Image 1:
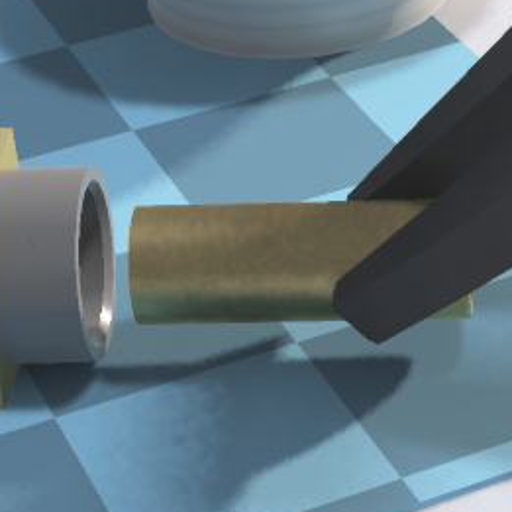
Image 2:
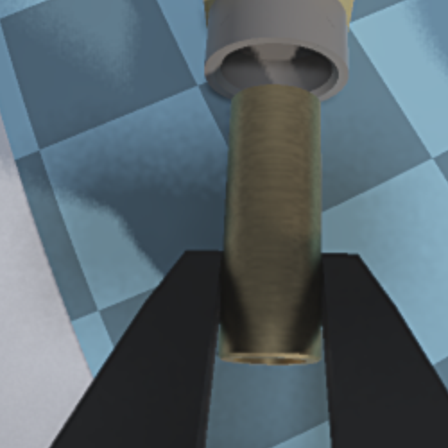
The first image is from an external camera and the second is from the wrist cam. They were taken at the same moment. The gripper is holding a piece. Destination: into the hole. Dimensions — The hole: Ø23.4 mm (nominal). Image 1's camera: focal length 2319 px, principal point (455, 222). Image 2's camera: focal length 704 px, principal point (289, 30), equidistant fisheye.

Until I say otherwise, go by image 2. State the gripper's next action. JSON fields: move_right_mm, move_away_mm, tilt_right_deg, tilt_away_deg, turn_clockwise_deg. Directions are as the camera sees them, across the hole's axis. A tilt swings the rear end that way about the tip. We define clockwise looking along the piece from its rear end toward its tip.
{"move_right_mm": 0.0, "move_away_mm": -0.6, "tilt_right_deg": 0, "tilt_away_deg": -1, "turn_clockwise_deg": 0}
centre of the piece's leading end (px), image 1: (139, 265)
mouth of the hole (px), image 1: (96, 263)
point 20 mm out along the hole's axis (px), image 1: (225, 259)
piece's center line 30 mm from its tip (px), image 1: (332, 261)
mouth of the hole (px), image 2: (276, 76)
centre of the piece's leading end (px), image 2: (275, 105)
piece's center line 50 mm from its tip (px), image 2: (269, 354)
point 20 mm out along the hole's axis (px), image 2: (274, 165)
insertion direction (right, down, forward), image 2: [0.01, -0.84, 0.54]
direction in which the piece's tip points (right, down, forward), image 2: [0.01, -0.85, 0.53]
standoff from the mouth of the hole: 6.6 mm
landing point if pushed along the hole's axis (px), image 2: (276, 77)
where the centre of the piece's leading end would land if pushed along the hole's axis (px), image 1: (97, 266)
